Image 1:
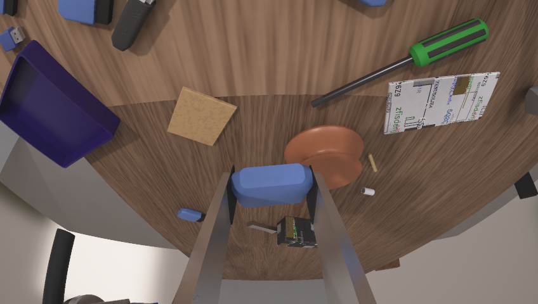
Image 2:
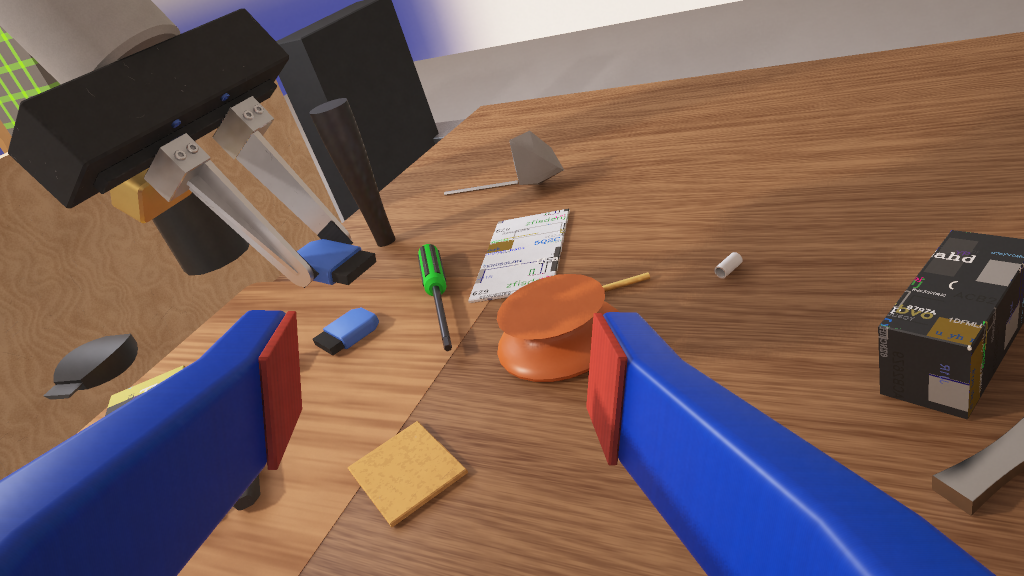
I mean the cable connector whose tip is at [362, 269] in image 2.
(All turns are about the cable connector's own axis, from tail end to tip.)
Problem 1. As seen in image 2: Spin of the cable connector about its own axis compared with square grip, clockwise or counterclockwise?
clockwise
